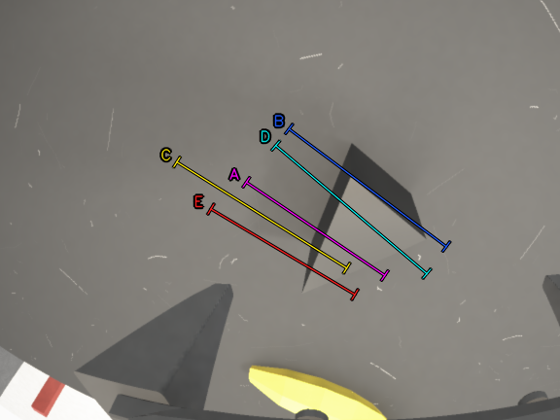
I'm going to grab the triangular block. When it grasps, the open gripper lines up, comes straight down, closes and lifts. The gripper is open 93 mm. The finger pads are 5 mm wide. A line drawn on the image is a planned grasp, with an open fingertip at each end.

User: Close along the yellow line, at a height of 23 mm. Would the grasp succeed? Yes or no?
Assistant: Yes
